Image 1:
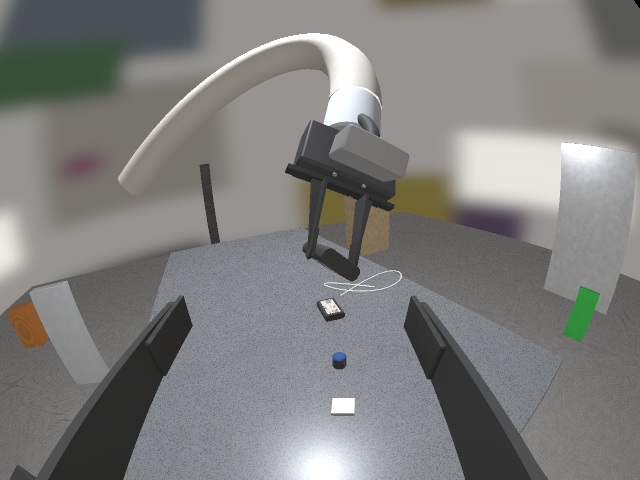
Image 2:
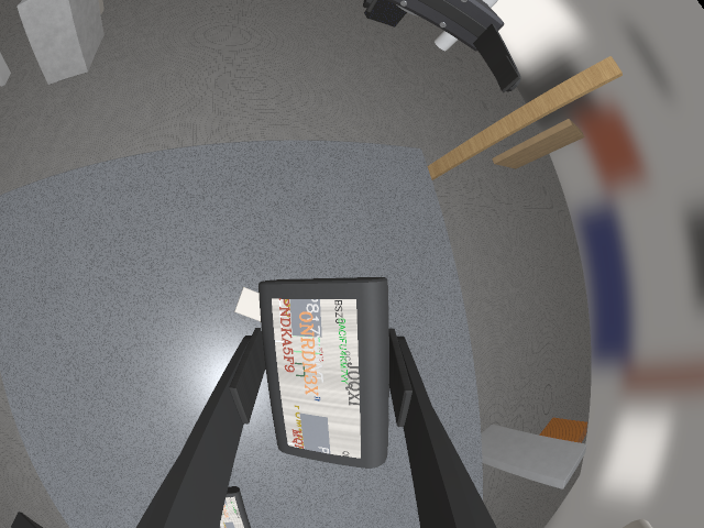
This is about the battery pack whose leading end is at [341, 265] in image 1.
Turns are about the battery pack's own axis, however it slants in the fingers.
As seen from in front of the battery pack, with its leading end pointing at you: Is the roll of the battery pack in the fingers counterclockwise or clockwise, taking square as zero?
Clockwise
